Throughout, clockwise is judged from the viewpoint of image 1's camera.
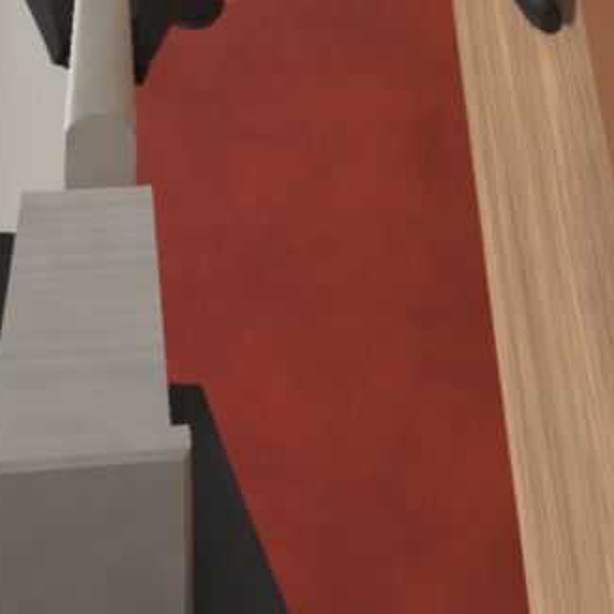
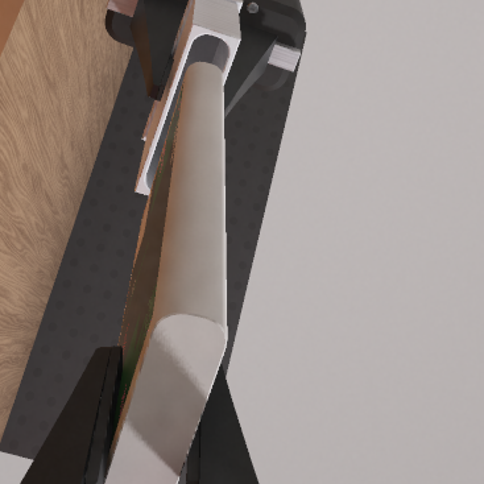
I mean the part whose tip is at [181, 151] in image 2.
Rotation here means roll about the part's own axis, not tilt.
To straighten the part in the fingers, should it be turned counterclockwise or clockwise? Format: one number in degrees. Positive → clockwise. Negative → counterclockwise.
15
